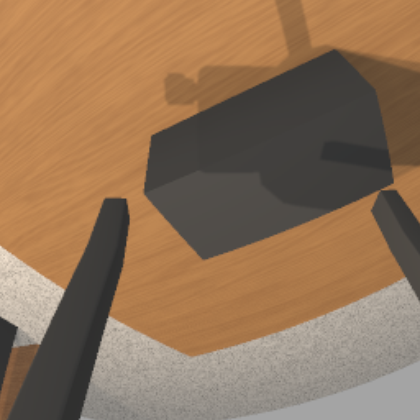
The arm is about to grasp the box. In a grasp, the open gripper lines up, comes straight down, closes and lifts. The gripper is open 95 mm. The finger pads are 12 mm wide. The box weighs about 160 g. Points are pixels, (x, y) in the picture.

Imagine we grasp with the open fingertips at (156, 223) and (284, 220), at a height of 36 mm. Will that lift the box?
No.
